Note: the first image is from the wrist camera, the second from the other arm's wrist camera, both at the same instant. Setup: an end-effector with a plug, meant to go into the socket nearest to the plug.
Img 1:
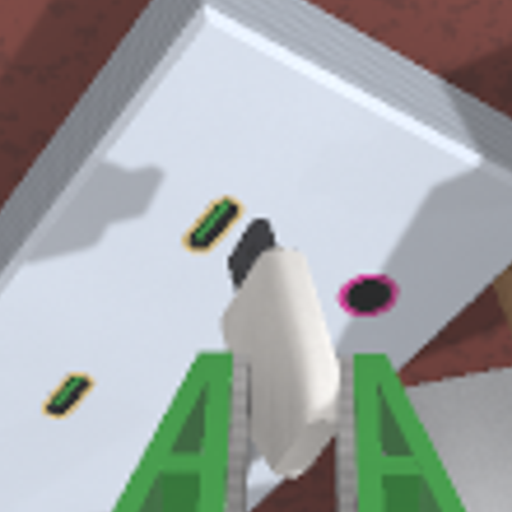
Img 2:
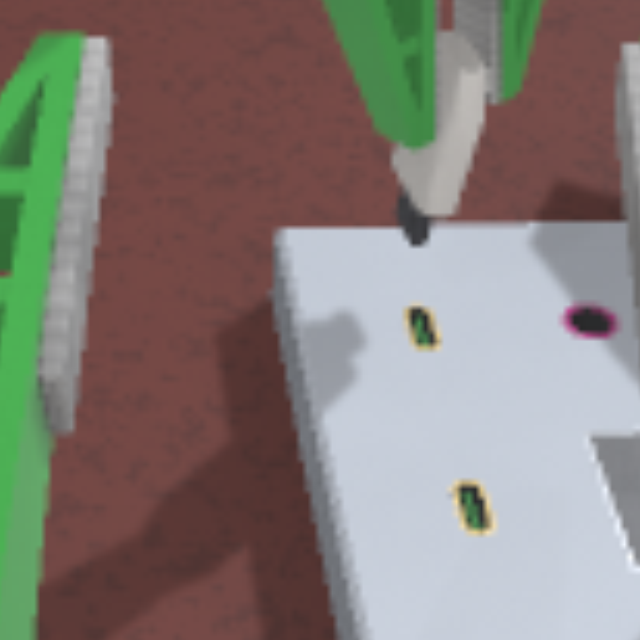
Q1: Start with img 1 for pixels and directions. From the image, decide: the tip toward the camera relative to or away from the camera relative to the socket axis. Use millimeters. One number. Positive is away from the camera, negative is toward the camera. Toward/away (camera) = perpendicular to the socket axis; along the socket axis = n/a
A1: -7
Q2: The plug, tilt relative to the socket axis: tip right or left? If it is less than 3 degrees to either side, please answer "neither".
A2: left
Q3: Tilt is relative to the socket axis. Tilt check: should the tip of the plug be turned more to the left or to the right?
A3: right
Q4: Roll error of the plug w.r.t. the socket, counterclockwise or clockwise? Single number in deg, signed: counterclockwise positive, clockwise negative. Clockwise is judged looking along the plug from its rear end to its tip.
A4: 10
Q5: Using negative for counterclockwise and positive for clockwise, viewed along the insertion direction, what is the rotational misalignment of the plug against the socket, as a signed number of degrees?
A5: -10°
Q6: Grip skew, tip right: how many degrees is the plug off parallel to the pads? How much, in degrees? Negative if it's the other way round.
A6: -13
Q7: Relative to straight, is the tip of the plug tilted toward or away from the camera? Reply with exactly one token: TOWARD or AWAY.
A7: TOWARD
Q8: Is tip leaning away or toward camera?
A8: toward
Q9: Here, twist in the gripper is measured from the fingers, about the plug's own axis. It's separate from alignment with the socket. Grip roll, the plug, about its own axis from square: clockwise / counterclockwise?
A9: clockwise
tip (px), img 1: (248, 241)
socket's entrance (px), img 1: (212, 225)
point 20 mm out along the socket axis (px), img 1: (224, 348)
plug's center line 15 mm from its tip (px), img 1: (277, 345)
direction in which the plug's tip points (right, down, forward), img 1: [-0.27, -0.82, 0.50]
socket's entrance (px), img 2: (422, 328)
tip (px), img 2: (409, 230)
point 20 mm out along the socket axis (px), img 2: (436, 208)
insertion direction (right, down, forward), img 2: [-0.12, 0.82, 0.55]
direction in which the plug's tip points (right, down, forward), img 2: [-0.27, 0.82, 0.51]
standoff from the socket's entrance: 11 mm
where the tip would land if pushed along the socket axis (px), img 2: (402, 292)
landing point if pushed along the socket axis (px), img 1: (240, 177)
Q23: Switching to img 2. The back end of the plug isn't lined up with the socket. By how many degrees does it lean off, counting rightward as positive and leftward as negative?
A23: +9°
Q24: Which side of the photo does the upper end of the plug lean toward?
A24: The right.
